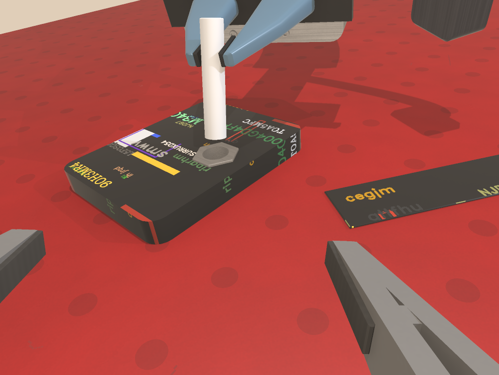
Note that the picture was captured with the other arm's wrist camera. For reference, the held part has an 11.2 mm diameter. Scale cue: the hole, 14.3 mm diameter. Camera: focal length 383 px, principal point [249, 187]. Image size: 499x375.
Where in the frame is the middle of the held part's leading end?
[215, 136]
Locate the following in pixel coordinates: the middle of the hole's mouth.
[215, 152]
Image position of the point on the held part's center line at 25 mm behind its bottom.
[214, 87]
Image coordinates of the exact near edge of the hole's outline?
[216, 159]
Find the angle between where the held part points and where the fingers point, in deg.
65
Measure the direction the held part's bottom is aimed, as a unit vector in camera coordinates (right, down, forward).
[0.00, 0.92, 0.38]
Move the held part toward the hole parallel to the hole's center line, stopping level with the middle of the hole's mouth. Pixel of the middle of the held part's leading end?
[218, 152]
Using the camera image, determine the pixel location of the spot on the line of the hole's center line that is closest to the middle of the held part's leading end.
[213, 137]
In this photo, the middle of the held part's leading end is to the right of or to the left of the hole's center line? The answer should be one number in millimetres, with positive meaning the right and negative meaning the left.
1
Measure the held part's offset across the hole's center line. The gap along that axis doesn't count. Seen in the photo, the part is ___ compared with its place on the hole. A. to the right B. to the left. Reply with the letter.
A
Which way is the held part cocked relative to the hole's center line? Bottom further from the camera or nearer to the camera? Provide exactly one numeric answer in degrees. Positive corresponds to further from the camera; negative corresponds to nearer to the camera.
-11
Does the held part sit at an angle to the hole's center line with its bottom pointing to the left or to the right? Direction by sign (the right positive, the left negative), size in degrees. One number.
-7
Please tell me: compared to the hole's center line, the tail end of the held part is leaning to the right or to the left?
Right
